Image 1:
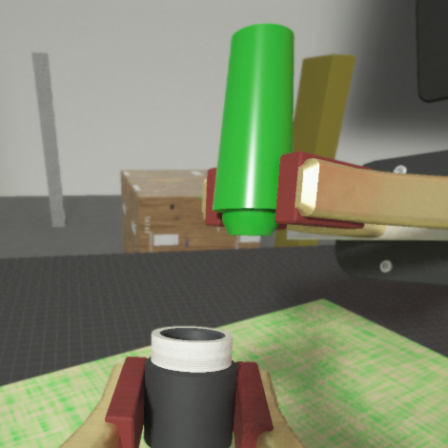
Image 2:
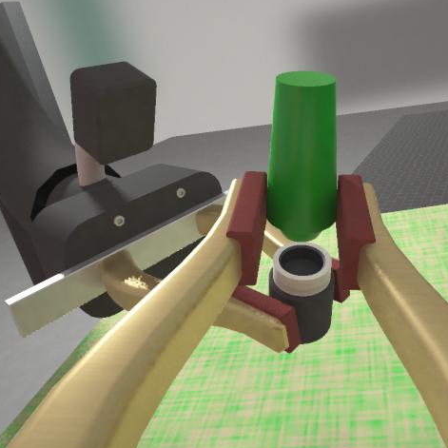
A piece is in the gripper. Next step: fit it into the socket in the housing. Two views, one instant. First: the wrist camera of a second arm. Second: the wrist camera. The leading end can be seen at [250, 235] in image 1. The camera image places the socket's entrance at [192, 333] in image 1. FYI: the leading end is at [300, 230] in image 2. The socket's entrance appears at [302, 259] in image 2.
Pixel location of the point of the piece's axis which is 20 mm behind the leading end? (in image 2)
[302, 165]
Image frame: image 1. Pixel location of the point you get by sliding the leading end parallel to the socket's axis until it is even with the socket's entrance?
[243, 328]
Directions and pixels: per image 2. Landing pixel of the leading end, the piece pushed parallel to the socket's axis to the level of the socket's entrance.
[298, 295]
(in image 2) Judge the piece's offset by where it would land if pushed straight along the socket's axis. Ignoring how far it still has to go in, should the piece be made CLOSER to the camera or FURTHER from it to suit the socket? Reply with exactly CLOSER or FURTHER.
FURTHER
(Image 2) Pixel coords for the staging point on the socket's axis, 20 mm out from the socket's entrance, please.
[304, 209]
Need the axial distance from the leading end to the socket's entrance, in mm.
23.8
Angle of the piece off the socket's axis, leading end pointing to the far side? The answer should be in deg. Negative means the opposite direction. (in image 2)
-1
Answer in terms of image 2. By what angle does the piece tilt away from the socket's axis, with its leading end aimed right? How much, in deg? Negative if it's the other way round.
0
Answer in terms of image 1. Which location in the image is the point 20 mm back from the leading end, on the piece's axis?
[255, 148]
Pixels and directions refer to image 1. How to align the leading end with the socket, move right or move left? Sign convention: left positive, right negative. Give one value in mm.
+12.7
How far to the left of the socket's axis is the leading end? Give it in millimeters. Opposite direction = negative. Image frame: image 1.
-12.7
